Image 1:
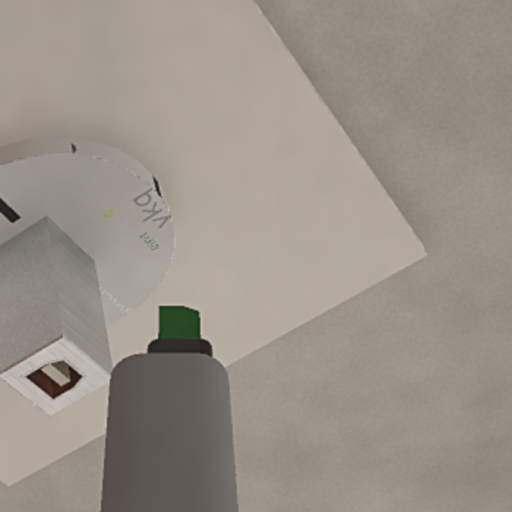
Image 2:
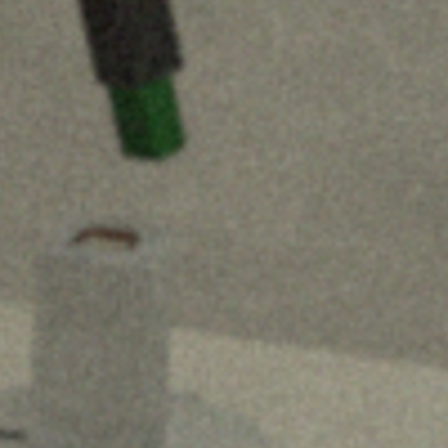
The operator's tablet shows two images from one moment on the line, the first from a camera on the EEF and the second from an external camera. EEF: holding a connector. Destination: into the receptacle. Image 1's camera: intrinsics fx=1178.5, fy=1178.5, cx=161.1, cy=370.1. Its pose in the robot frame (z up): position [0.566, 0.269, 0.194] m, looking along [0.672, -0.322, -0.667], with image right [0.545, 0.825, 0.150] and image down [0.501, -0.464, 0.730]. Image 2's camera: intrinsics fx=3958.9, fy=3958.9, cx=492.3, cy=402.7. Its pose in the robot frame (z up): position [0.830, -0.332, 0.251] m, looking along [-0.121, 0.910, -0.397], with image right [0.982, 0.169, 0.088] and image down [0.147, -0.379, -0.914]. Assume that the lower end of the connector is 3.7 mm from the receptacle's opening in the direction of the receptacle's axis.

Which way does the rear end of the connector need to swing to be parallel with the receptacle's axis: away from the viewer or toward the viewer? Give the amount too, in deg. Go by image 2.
toward, 3°
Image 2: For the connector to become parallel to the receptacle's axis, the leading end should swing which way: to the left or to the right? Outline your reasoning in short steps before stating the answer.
Leading end at (157, 153)
20 mm back along its center line: (129, 24)
If it were straight, that would be at (165, 24)
The difference has a component of 35.8 px to the left
At about 6.87 px/mm, that's 35.8 / 6.87 = 5.2 mm
Its rear end leans asin(5.2 / 20) = 15° that way, so its leading end points to the right
=> left
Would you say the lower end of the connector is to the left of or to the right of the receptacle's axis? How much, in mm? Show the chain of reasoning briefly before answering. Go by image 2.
Leading end at (157, 153), receptacle at (107, 238)
Gap along the axis ≈ 3.7 mm
Pushed straight in, it lands at (156, 176)
Its miss has a component of 44.9 px to the right
Scale that way ≈ 6.91 px/mm
Offset = 44.9 / 6.91 = 6.5 mm
=> right, 6.5 mm
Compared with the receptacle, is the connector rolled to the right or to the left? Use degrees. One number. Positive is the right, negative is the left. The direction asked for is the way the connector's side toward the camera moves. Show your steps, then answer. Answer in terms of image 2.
Across its leading end, its midline runs from (139, 161) to (175, 144)
Matched to the receptacle, that would run from (151, 161) to (163, 145)
So it's rolled about 34° to the left
=> -34
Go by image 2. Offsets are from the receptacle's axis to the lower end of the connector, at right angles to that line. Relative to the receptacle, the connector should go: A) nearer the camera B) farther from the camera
A
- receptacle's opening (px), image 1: (56, 378)
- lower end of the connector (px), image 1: (179, 323)
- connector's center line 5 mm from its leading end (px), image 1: (179, 339)
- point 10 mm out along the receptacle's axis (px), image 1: (61, 418)
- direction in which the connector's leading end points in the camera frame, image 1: [0.00, -0.57, 0.82]
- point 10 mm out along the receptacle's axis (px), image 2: (111, 172)
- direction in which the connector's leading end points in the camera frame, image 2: [0.18, 0.92, 0.35]
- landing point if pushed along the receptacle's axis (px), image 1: (175, 309)
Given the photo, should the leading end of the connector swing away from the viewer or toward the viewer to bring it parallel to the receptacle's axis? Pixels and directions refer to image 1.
toward
